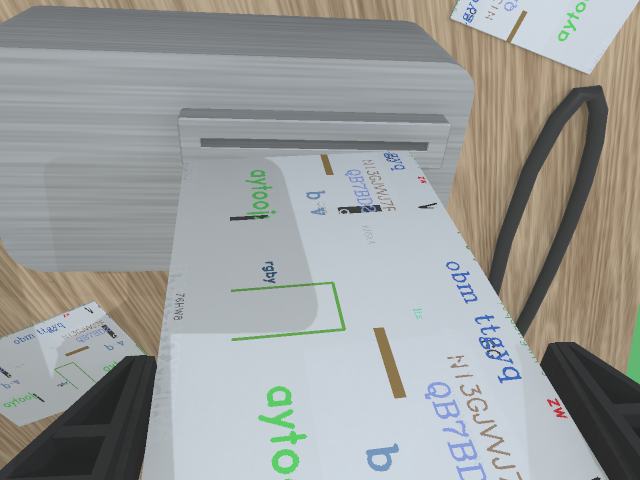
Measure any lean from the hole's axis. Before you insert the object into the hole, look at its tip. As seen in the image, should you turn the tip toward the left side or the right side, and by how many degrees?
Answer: The right side, 3 degrees
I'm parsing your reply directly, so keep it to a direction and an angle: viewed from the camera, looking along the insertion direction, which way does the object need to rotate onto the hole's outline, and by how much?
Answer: clockwise 2°
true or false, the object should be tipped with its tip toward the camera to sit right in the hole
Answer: false
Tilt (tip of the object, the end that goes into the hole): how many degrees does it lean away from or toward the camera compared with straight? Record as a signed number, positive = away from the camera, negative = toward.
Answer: -3°
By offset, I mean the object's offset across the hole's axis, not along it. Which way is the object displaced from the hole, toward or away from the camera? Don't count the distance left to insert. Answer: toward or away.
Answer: away
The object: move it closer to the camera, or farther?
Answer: Closer
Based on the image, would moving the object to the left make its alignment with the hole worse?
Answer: Yes
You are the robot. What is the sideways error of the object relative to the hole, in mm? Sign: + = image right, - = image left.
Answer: -4.3 mm
